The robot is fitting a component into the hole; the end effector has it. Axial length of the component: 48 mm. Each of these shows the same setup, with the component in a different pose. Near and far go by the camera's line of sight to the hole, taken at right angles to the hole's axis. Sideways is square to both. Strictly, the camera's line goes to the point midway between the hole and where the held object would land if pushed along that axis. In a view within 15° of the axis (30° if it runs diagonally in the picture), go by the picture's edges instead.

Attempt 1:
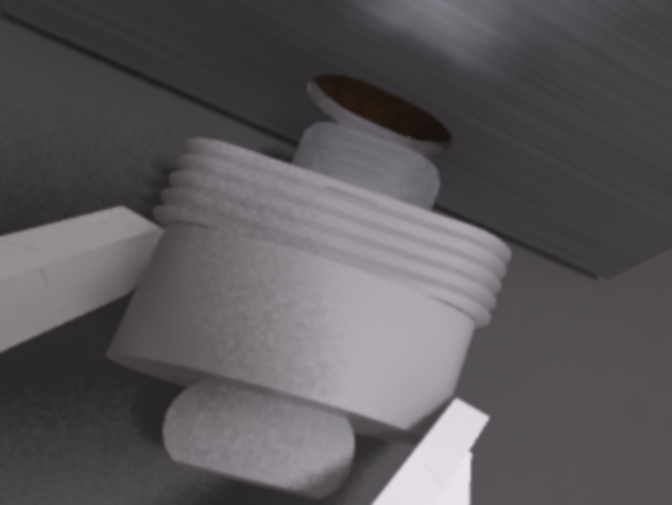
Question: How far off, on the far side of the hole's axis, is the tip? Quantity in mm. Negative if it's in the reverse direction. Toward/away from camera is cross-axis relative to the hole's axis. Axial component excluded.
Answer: -6.3
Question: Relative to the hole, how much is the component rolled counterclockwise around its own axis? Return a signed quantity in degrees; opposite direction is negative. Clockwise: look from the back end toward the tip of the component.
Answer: 14
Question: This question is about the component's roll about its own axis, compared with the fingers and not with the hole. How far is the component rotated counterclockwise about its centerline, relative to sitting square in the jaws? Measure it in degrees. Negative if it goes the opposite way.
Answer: -1
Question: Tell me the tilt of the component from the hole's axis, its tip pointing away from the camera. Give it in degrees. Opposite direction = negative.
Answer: 0
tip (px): [375, 155]
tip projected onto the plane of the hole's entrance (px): [395, 102]
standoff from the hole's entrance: 9.0 mm

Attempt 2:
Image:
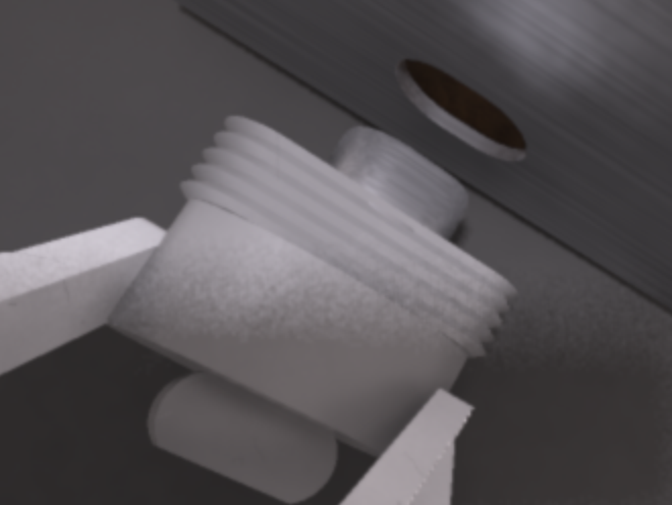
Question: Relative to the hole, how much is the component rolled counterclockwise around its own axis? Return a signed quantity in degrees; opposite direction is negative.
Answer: -21
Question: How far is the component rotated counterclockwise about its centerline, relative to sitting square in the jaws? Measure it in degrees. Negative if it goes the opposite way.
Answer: -21
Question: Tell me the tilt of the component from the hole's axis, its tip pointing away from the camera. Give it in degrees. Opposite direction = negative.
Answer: -2
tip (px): [410, 166]
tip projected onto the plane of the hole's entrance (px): [454, 109]
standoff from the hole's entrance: 11.2 mm

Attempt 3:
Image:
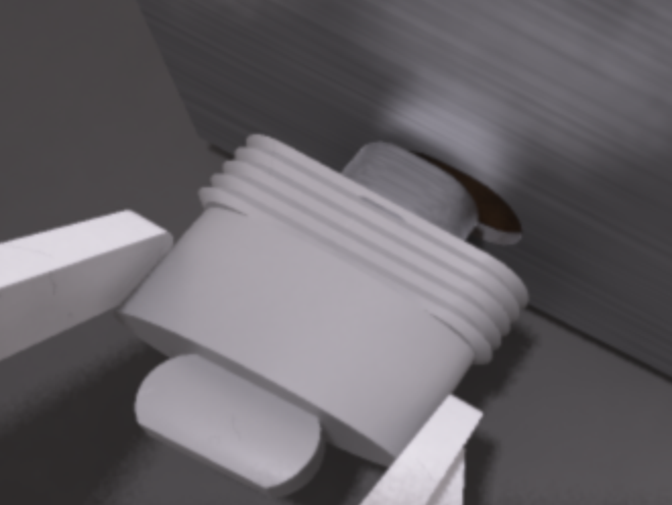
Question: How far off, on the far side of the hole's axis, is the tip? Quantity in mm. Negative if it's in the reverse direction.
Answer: -0.5
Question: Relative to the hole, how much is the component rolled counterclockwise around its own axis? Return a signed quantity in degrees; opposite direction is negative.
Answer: -4
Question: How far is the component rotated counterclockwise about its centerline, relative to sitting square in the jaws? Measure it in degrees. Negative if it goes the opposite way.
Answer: 7
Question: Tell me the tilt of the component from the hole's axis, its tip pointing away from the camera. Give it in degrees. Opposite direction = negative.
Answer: 0
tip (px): [422, 183]
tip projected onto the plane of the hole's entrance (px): [428, 176]
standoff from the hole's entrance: 1.5 mm

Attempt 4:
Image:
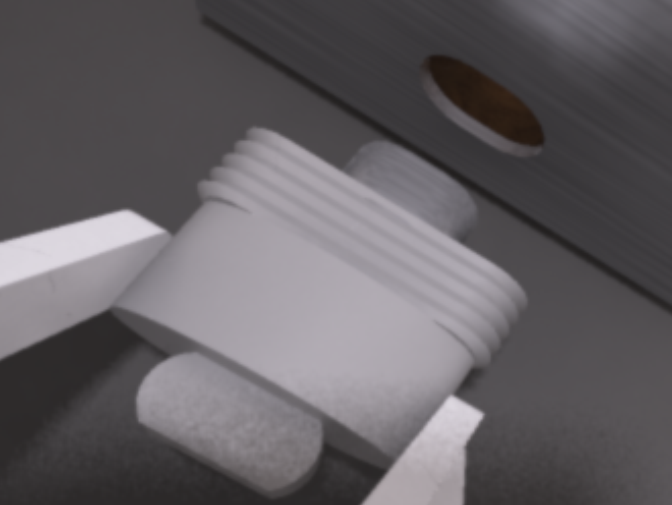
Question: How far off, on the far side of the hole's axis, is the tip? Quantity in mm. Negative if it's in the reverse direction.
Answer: 0.0
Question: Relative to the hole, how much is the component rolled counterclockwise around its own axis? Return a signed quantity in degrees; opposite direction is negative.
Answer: 0
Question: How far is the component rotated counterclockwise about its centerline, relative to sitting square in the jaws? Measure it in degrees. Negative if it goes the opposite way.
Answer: 0
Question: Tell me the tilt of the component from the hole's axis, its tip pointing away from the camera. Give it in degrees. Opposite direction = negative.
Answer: 0
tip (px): [423, 183]
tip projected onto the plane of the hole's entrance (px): [482, 108]
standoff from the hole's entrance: 16.3 mm

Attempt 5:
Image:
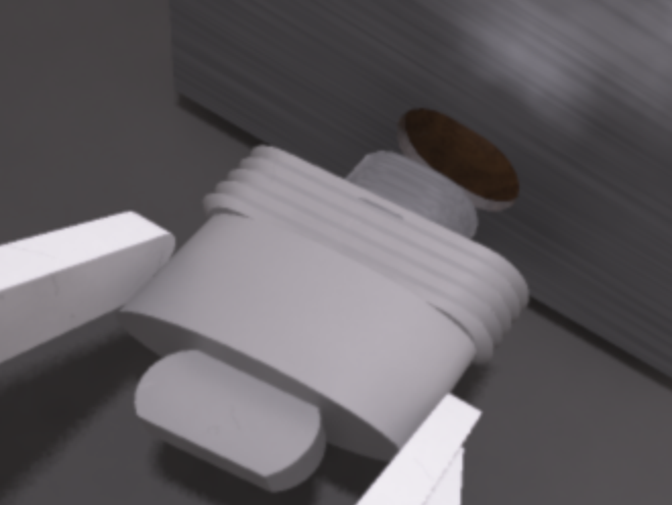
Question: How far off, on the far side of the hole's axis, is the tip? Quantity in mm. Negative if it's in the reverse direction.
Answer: -4.0
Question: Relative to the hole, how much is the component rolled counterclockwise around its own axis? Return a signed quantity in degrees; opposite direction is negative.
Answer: 9
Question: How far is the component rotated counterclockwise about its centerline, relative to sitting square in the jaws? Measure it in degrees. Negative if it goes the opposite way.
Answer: 12
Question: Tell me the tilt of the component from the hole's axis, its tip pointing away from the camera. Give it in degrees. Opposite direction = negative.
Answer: -5
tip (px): [422, 193]
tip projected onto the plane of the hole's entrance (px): [464, 145]
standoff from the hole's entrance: 12.1 mm

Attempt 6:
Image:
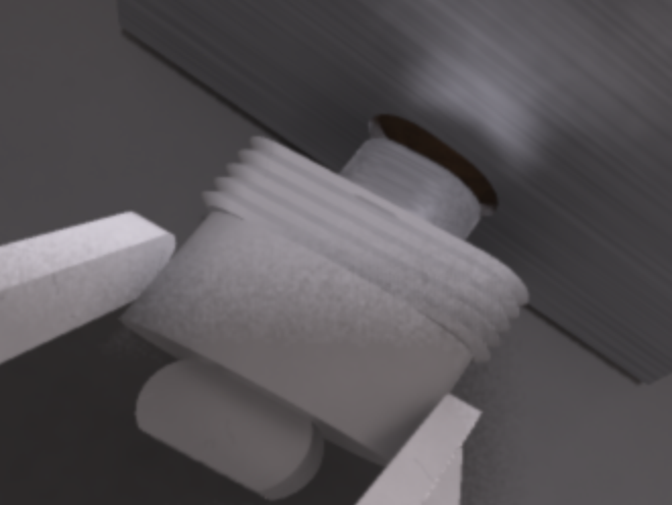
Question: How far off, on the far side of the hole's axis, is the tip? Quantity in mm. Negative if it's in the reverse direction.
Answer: -3.3
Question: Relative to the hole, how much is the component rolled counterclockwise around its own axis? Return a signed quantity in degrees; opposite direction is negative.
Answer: 20
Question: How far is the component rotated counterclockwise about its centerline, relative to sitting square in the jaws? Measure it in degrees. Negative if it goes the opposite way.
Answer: 12
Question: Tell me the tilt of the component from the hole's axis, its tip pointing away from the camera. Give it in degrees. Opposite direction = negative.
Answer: -5
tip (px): [425, 178]
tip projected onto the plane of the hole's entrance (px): [440, 159]
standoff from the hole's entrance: 3.9 mm

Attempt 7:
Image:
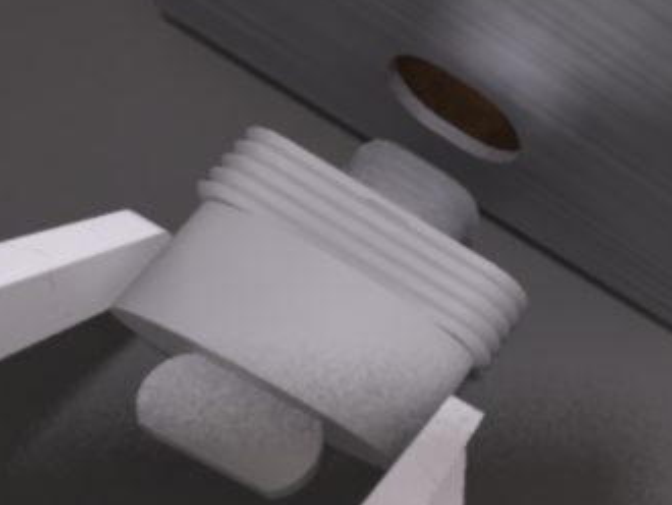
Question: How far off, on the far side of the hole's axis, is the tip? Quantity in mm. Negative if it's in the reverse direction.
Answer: 5.6
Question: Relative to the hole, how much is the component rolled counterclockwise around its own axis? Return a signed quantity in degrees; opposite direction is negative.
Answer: 0
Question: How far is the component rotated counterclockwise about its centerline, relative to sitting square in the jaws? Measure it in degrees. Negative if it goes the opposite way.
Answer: 0
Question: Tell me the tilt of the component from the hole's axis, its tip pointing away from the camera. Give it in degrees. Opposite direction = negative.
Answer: 0
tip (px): [423, 182]
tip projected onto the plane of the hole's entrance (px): [458, 137]
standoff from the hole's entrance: 9.3 mm

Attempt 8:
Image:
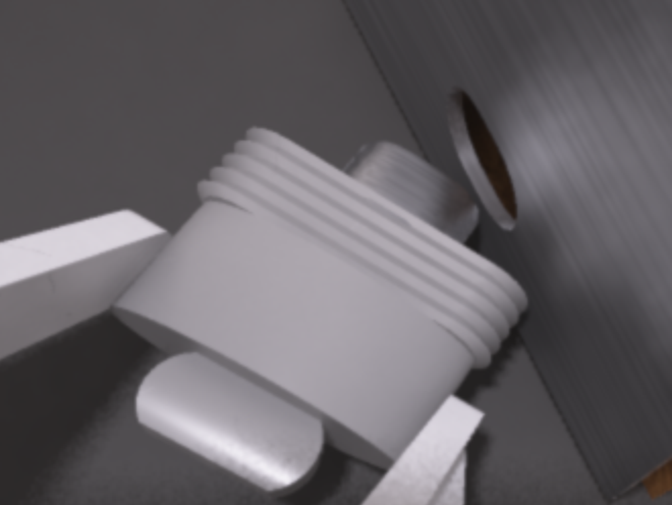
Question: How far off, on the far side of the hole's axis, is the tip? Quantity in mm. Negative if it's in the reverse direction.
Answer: 7.9
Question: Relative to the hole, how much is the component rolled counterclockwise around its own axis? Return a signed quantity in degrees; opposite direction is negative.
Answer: 0
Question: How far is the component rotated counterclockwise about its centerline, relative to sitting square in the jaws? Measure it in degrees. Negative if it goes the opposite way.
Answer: 0
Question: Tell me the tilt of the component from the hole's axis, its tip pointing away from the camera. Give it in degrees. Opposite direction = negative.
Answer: 15
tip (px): [423, 183]
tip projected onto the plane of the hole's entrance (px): [466, 170]
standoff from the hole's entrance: 6.8 mm
